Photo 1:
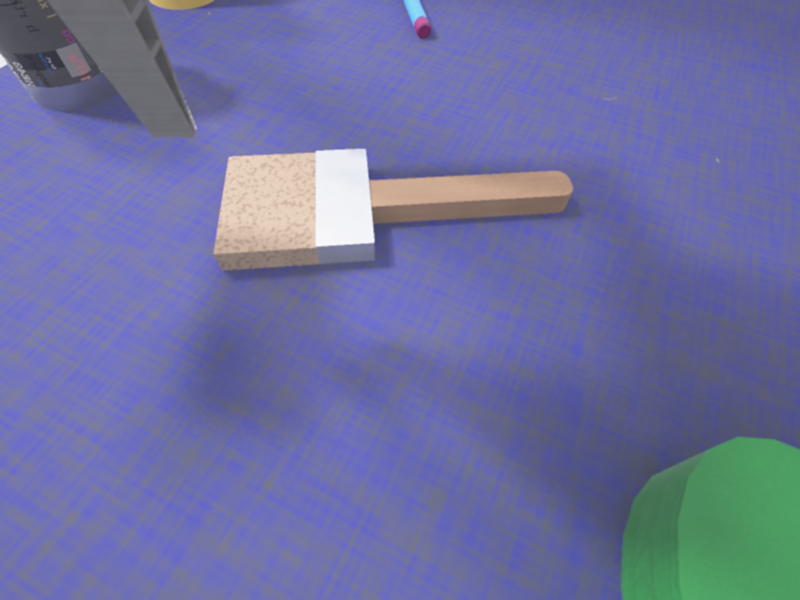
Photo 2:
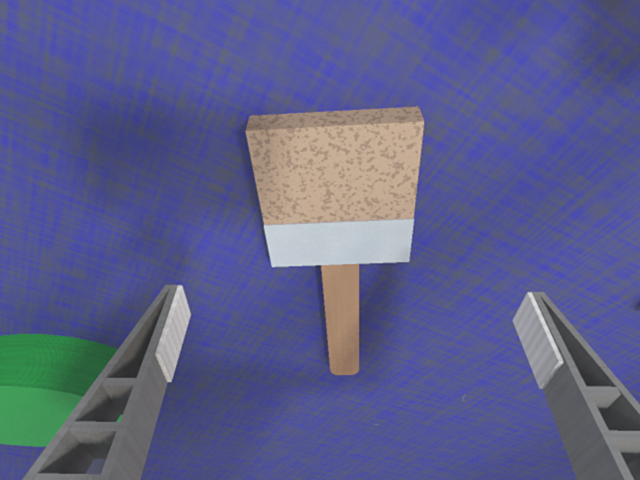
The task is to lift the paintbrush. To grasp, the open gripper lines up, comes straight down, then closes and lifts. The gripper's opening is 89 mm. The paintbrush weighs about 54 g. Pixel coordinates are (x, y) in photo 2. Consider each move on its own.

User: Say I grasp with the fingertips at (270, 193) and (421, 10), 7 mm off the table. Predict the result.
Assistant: A finger hits the paintbrush on the way in.

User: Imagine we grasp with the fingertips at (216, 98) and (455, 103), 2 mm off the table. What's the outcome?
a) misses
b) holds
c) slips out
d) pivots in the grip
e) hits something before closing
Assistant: c

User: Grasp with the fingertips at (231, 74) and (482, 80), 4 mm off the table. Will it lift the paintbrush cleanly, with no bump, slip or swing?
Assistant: No
